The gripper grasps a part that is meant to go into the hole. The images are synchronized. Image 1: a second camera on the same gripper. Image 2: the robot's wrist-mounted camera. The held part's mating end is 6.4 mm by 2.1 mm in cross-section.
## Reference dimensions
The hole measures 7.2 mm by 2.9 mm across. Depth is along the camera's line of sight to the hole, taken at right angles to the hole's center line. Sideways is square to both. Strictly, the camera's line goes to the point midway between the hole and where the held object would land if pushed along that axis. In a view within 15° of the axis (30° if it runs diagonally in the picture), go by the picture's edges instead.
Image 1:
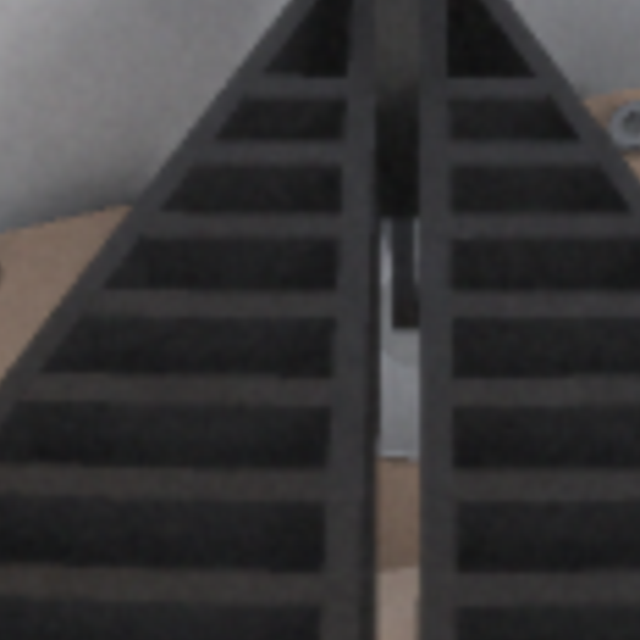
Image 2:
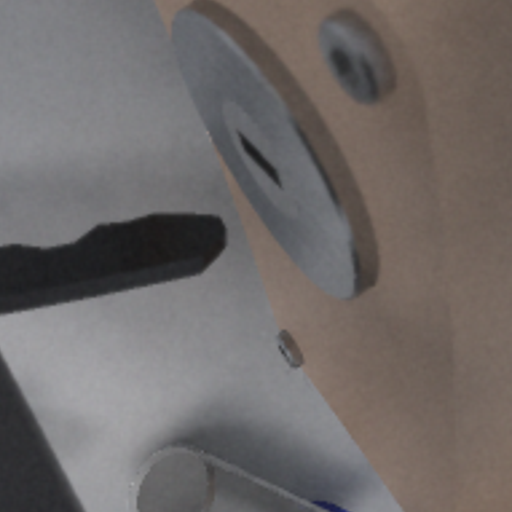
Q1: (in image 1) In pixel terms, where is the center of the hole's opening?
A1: [431, 311]
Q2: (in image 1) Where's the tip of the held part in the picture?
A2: [404, 322]
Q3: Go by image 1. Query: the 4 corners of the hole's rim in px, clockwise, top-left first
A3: [415, 282], [442, 276], [447, 341], [419, 347]
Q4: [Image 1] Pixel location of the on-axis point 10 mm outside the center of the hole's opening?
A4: [398, 265]
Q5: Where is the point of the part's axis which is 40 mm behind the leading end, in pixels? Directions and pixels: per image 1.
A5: [400, 15]
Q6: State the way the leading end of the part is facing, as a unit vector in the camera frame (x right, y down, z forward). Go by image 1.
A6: [0.00, 0.72, 0.69]
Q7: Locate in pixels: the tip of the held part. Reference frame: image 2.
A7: [222, 232]
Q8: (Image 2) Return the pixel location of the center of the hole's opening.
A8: [259, 159]
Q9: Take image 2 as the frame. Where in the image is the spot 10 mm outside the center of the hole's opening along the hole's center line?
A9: [167, 218]
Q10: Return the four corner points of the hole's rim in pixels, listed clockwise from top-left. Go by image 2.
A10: [236, 127], [276, 169], [283, 191], [244, 149]
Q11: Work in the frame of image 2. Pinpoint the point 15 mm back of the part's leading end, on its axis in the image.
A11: [54, 267]
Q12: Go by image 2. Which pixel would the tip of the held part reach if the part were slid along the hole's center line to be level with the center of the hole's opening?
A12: [286, 190]
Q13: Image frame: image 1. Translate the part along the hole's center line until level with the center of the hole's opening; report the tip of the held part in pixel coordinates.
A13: [426, 352]
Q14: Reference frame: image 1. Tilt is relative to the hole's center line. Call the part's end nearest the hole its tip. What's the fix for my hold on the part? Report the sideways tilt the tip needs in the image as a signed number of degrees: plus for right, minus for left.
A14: 21°
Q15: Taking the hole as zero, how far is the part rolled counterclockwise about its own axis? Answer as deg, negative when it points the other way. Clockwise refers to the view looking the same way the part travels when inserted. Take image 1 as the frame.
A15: -2
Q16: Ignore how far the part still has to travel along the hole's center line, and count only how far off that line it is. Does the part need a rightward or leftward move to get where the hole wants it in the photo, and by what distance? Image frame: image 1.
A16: Rightward, 2.7 mm
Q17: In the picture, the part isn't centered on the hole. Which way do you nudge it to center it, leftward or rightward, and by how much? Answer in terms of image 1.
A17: Rightward, 2.7 mm
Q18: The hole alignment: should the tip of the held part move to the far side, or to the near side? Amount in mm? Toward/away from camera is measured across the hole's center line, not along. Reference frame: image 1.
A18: Far side, 3.4 mm
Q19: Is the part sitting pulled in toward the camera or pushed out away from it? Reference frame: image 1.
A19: Pulled in toward the camera, 3.4 mm.
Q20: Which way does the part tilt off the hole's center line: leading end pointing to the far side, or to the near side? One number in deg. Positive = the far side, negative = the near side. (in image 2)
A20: 8
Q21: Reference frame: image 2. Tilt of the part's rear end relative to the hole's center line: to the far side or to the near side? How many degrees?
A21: Near side, 8°
